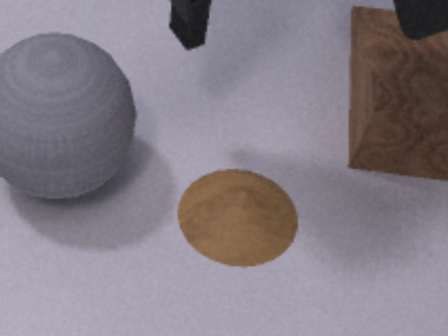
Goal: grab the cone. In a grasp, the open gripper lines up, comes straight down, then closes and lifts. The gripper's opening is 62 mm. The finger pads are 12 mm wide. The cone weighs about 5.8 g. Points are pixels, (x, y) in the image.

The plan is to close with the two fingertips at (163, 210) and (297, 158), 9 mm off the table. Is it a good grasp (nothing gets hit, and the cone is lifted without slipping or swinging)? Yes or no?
No
